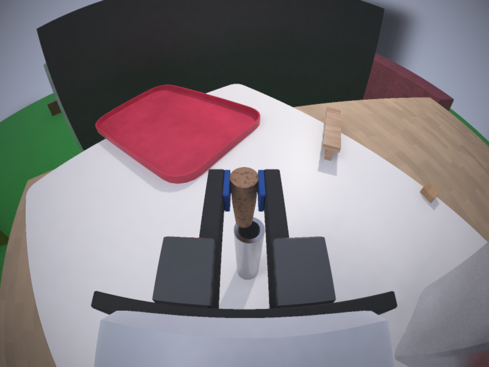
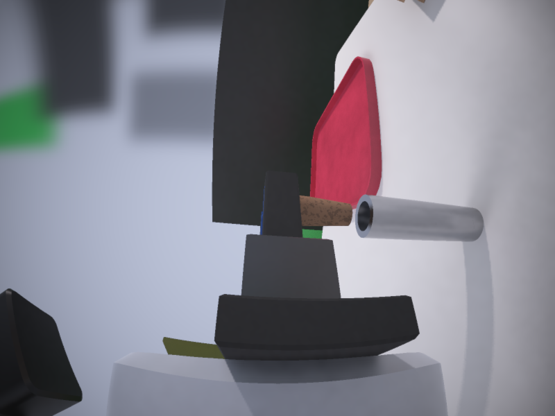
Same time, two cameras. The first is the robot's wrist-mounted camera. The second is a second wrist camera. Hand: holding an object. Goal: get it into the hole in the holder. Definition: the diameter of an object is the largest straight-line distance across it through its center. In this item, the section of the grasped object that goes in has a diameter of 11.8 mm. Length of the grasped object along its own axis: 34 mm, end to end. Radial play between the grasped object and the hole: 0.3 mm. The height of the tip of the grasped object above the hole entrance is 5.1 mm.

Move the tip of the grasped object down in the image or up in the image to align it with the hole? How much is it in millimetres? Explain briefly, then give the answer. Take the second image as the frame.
Tip at [348, 214], hole at [363, 216]
Gap along the axis ≈ 5.1 mm
Pushed straight in, it lands at [359, 215]
Its miss has a component of 0.1 px up in the image
Scale that way ≈ 2.42 px/mm
Offset = 0.1 / 2.42 = 0.0 mm
=> 0.0 mm
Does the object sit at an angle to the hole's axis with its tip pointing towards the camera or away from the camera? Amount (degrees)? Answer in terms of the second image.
0 deg
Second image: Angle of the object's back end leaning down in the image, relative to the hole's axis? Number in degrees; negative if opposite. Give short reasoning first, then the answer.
Tip at [348, 214]
20 mm back along its center line: [301, 210]
If it were straight, that would be at [301, 211]
The difference has a component of 0.3 px up in the image
At about 2.51 px/mm, that's 0.3 / 2.51 = 0.1 mm
Its back end leans asin(0.1 / 20) = 0° that way
=> 0
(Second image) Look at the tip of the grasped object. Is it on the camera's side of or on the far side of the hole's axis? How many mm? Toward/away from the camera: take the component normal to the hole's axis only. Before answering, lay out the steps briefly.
The second image: tip at [348, 214], hole at [363, 216]
The first image: tip at [243, 220], hole at [249, 229]
Let g be the gap along the axis, d the offset away from the second image's camera, and s the offset downward in the second image
s ≈ 0.0 mm
In the second image it looks 6.4 mm out along the axis: 0.91 g + 0.42 d = 6.4
In the first image it looks -3.2 mm across the axis (right is positive): -0.77 d - 0.64 s = -3.2
Solving: g = 5.1 mm, d = 4.2 mm
=> 4.2 mm to the far side
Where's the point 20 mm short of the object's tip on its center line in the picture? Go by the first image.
[244, 197]
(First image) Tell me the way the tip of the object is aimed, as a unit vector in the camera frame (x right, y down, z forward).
[-0.01, 0.68, 0.74]
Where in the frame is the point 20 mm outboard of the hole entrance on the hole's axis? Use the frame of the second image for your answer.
[316, 212]
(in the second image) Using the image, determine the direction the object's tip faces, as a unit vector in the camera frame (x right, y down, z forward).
[0.99, 0.09, 0.08]
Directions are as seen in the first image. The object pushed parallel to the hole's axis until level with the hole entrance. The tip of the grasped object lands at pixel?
[243, 225]
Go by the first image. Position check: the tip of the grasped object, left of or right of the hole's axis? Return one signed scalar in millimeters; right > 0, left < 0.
-3.1
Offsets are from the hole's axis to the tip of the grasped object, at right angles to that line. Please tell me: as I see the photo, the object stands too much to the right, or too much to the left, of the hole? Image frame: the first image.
Too much to the left
